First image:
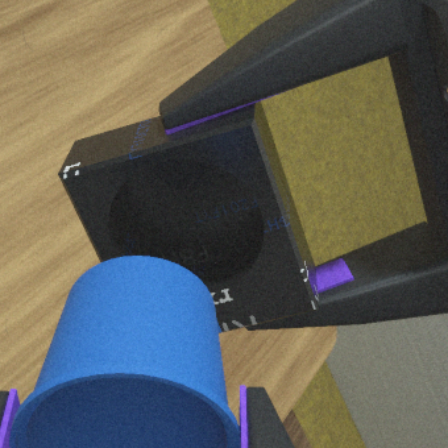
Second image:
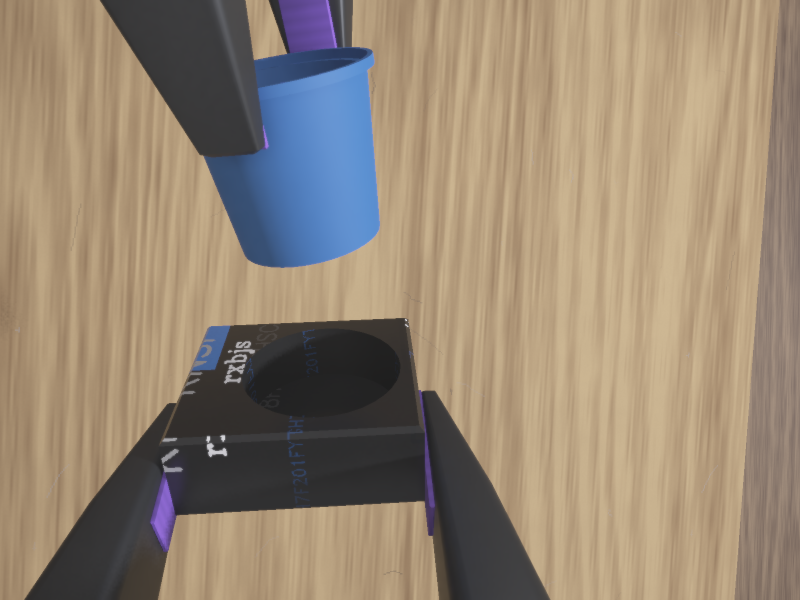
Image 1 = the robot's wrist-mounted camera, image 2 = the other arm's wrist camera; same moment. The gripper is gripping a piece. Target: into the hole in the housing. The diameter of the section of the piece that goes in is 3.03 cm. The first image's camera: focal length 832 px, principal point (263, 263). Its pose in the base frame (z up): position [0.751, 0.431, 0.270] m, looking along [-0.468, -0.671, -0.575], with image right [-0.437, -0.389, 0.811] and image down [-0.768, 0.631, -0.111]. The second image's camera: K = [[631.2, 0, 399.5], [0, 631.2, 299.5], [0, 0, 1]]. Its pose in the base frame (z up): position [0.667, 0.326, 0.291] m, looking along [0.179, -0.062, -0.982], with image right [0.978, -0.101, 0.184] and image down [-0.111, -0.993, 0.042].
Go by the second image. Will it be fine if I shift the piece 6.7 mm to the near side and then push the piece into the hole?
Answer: No. Tilt the piece's back end 8.0° right, pivoting on its leading end. Then make that move, and slide it straight in.

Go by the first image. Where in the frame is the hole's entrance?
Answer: (186, 230)

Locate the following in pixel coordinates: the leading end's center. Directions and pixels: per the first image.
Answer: (141, 313)

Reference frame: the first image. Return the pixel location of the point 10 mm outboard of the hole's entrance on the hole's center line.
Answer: (181, 252)

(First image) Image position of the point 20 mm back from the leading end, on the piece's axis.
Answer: (133, 386)

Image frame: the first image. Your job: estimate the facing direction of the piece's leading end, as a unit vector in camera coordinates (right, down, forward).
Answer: [-0.04, -0.63, 0.78]

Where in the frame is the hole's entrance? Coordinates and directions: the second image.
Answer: (322, 368)

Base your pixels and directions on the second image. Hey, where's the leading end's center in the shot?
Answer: (312, 235)

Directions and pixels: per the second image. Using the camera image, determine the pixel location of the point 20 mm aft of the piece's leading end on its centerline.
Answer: (290, 146)

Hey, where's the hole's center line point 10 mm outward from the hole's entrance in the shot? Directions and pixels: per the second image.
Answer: (318, 331)

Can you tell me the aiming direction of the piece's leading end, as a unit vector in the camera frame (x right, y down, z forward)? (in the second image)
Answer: [0.15, 0.86, 0.48]

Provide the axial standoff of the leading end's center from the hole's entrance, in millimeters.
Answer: 30.4

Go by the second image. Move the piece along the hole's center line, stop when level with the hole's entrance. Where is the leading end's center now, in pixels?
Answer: (322, 352)

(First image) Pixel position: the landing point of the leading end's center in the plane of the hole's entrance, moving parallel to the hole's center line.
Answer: (159, 238)
